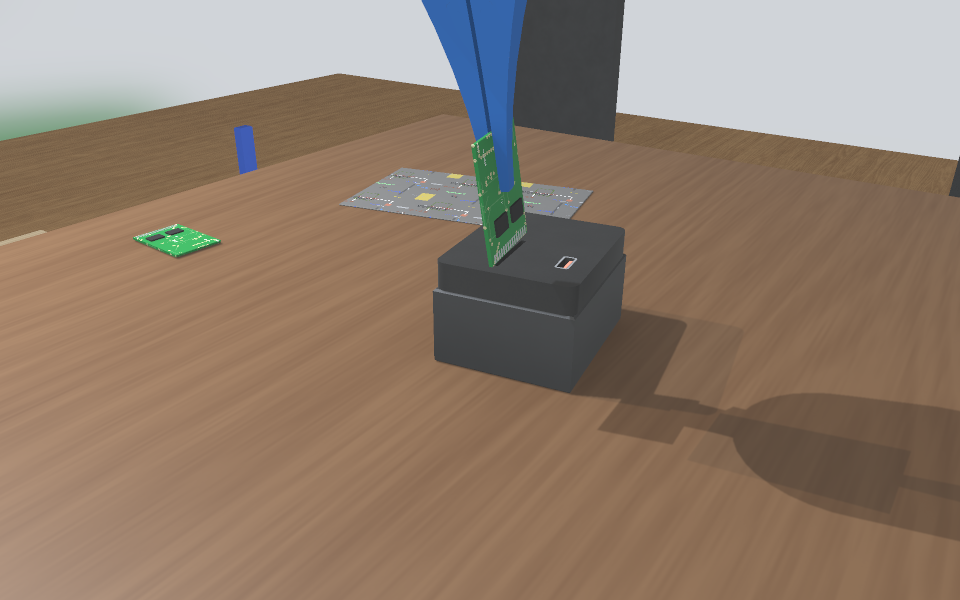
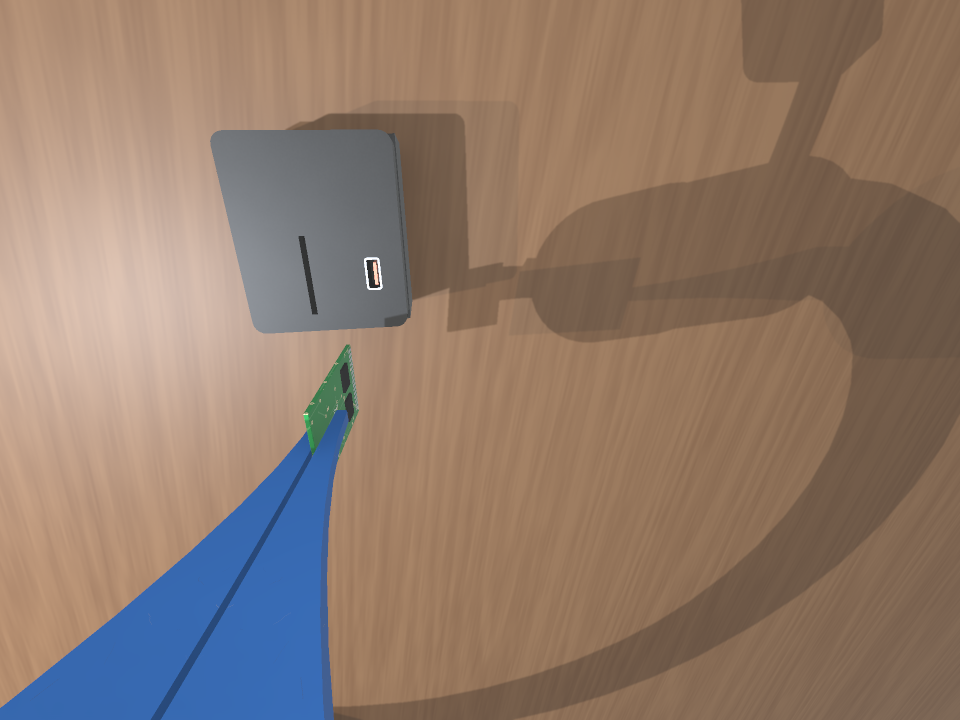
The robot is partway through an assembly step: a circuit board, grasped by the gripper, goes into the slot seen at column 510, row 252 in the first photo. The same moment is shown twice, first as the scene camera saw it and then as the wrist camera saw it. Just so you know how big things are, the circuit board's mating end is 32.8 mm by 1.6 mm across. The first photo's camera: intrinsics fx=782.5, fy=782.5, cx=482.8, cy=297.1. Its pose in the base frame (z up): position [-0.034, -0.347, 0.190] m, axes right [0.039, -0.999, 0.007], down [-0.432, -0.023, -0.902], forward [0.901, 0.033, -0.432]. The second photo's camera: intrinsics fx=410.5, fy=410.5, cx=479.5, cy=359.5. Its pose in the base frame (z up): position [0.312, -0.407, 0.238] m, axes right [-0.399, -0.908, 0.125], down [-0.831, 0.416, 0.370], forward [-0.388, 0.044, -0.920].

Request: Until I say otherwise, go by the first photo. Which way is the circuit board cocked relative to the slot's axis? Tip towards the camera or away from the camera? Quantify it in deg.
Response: Away, 3°

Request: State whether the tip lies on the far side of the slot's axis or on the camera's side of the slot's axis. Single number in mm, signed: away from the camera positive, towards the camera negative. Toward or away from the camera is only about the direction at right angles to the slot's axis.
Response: -44

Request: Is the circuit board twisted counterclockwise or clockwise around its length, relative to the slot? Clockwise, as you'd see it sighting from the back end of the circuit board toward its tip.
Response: Clockwise

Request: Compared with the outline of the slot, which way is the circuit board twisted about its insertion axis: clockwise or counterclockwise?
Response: It's twisted clockwise.

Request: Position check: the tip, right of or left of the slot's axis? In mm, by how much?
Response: Left, 1 mm

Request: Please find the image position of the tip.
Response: (508, 249)

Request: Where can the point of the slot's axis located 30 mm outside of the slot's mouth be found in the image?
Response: (511, 190)

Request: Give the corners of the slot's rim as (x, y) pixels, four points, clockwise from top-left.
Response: (492, 265), (521, 240), (526, 241), (497, 266)

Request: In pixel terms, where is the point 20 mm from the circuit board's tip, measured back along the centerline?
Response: (502, 203)

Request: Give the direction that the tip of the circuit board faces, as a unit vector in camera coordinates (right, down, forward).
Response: [0.14, 0.87, 0.47]

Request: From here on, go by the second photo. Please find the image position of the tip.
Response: (353, 378)

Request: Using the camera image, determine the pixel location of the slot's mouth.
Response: (308, 276)

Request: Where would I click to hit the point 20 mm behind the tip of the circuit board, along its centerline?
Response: (339, 404)

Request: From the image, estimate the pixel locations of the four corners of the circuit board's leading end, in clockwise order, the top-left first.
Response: (346, 344), (350, 344), (359, 410), (355, 410)

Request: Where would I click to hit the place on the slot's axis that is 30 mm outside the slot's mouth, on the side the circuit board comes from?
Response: (287, 291)

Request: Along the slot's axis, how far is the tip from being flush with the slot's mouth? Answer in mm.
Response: 20 mm

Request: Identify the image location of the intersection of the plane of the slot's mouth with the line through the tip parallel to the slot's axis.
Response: (359, 361)

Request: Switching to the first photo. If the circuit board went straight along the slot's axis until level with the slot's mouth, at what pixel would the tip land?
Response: (507, 293)
